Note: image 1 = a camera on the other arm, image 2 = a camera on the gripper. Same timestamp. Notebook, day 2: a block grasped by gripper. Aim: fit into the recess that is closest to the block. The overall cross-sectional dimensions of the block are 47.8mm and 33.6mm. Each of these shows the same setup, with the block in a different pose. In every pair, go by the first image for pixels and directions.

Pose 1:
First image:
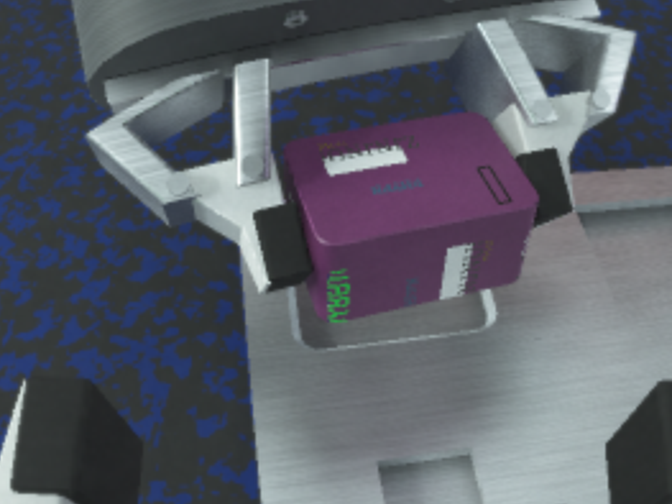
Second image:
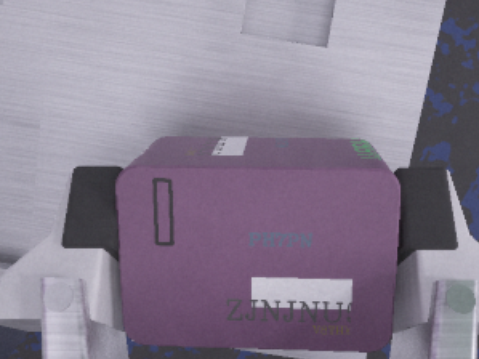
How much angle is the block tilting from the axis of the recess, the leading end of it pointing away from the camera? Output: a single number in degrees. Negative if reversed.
-1
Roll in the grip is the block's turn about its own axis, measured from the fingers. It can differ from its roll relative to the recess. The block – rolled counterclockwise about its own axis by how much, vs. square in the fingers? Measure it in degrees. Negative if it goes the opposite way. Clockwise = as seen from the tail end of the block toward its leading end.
0
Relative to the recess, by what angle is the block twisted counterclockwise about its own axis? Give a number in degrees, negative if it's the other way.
9
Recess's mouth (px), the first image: (387, 282)
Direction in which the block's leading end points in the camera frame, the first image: [-0.04, 0.62, 0.78]

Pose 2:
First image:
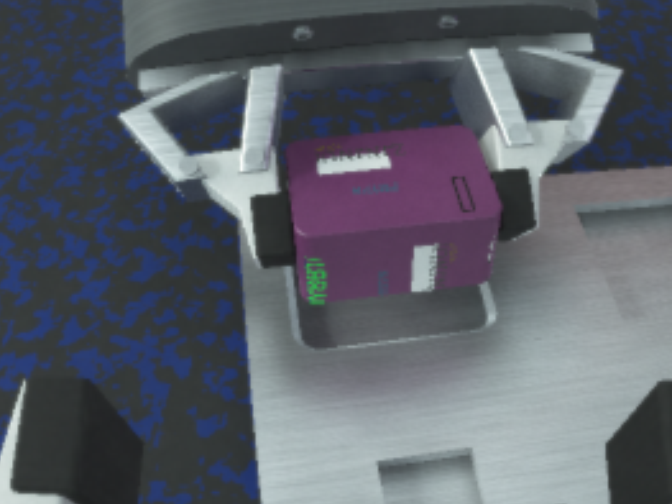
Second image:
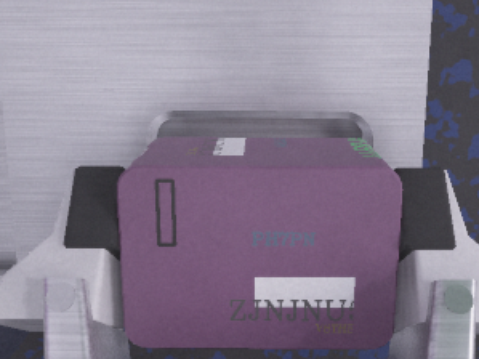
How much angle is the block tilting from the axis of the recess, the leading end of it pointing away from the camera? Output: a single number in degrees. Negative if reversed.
0
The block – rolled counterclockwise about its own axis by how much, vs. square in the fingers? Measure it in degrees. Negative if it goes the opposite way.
0
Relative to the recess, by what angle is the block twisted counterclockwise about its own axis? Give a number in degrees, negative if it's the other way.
0
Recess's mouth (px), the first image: (387, 282)
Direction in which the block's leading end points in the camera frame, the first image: [0.00, 0.60, 0.80]
